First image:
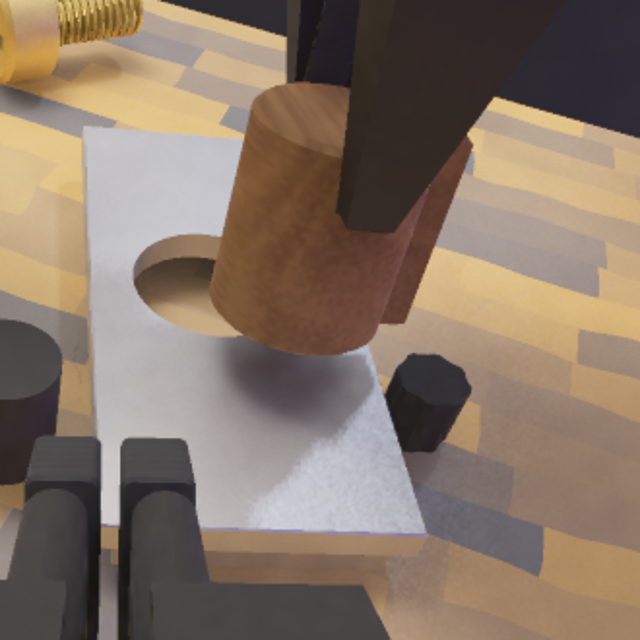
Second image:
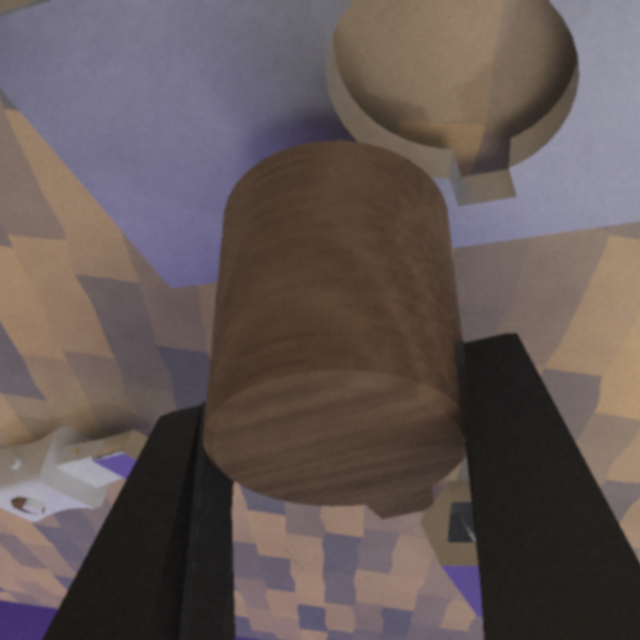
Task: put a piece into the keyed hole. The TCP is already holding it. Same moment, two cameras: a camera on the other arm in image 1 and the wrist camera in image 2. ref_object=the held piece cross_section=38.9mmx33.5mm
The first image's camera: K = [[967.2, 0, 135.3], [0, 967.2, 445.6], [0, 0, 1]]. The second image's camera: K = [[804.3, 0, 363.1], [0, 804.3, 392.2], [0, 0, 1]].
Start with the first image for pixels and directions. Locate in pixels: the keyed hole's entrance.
[210, 282]

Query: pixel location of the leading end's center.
[291, 310]

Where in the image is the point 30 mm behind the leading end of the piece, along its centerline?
[334, 166]

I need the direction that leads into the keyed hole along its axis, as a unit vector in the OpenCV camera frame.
[-0.13, 0.65, 0.75]

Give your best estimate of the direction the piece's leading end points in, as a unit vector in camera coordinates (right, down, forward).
[-0.15, 0.76, 0.63]

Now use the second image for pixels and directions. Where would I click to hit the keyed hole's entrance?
[449, 84]

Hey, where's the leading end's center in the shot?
[336, 224]

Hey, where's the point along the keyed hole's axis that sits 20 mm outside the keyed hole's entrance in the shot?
[435, 190]

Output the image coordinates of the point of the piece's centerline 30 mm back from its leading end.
[338, 393]

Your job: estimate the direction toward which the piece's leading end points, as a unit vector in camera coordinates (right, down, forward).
[-0.03, -0.84, 0.54]

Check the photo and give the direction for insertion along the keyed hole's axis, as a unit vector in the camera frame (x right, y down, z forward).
[0.14, -0.85, 0.51]

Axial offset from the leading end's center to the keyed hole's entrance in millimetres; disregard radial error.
10.5 mm

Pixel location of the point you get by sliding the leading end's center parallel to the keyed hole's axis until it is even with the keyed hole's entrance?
[347, 175]

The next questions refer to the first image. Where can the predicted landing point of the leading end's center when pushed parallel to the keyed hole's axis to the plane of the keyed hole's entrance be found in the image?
[279, 349]

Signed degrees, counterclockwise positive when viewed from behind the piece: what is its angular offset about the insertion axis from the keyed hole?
+4

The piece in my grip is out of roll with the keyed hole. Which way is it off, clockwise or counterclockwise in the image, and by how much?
Counterclockwise, by 4°.

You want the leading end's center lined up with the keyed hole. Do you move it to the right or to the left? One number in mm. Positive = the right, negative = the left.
-17.6

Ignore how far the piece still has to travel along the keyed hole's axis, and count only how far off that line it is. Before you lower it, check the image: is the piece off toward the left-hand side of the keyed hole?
No

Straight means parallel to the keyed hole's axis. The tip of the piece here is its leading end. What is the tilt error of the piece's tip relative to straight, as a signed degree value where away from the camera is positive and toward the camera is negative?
-10°

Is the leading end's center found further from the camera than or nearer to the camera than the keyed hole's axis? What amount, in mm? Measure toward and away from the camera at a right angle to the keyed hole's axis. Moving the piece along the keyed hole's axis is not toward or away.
Nearer, 15.4 mm
